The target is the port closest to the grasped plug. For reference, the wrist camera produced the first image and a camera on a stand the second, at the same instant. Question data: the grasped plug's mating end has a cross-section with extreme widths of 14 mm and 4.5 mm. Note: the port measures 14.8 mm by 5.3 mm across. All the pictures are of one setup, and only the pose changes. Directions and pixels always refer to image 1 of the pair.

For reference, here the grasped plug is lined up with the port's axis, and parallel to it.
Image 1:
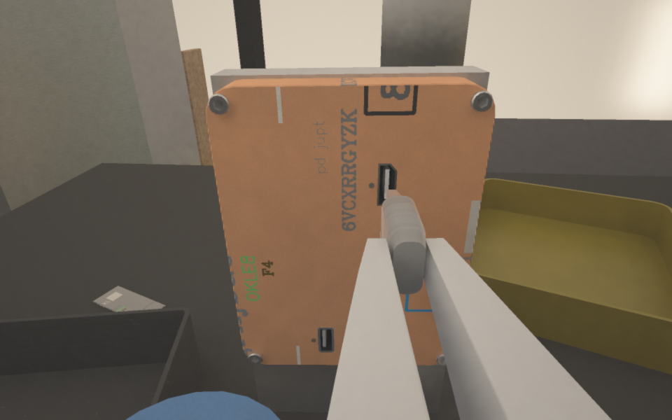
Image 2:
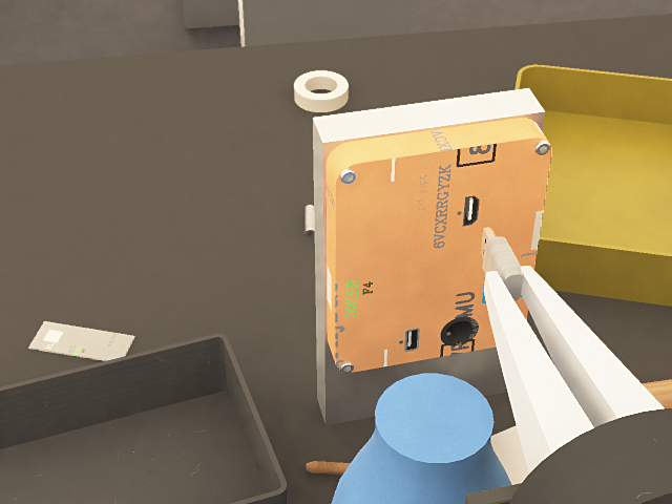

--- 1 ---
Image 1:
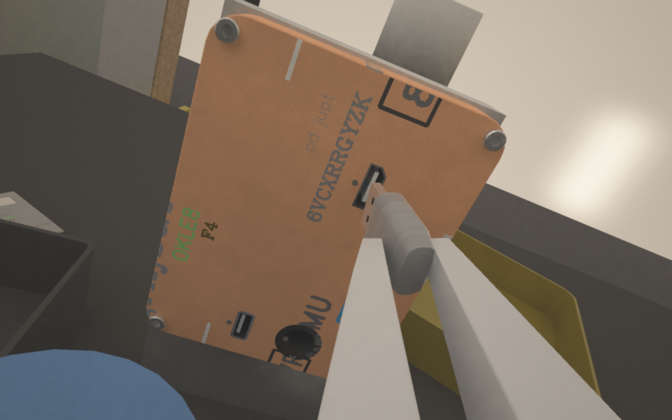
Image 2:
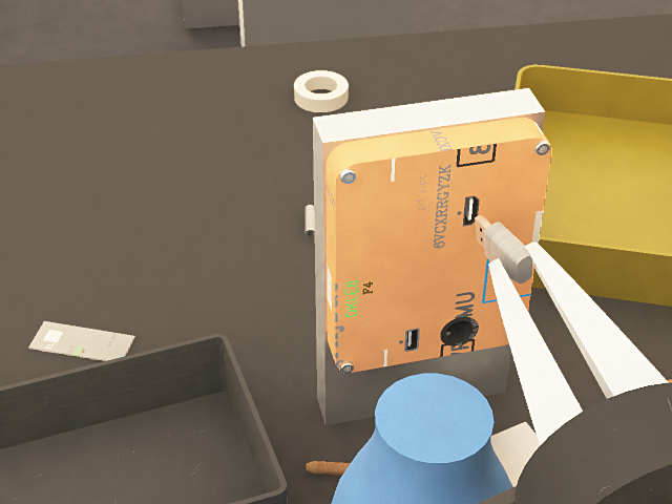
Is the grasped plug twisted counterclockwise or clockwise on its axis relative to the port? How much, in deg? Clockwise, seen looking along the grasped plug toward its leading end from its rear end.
10° counterclockwise
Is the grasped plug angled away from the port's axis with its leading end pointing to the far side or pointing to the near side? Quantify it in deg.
11° to the near side
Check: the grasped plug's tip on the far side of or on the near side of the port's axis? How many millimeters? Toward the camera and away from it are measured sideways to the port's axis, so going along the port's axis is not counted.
0.0 mm
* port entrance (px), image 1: (370, 188)
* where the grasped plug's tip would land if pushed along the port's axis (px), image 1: (370, 188)
